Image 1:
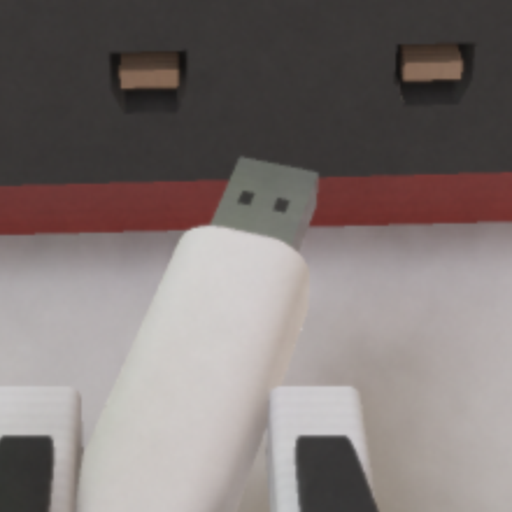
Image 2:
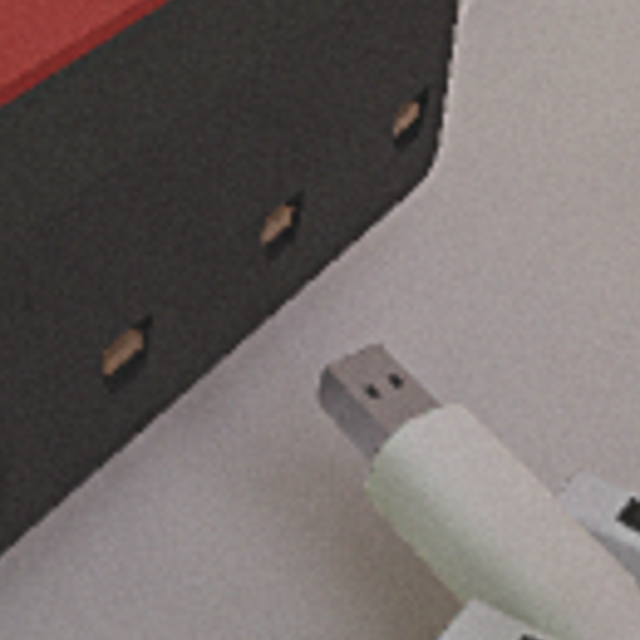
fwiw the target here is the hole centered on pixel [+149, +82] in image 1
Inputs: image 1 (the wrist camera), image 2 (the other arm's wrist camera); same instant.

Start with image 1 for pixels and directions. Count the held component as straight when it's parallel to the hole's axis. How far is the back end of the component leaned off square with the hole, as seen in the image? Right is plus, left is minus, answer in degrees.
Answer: -19°
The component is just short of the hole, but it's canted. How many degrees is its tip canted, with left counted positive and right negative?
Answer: -19°
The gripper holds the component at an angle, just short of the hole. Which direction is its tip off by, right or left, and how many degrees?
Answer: Right, 19 degrees
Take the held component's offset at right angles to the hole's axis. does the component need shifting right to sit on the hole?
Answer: no
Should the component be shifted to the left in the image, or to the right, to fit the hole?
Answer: It should be shifted to the left.
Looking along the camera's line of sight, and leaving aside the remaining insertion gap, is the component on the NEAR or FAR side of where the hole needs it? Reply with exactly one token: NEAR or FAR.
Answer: FAR
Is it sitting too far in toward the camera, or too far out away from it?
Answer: Too far out away from it
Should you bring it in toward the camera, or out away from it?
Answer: In toward the camera
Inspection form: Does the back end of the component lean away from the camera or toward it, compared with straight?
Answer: The back end leans 9° away from the camera.
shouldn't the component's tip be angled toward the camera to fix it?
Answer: no
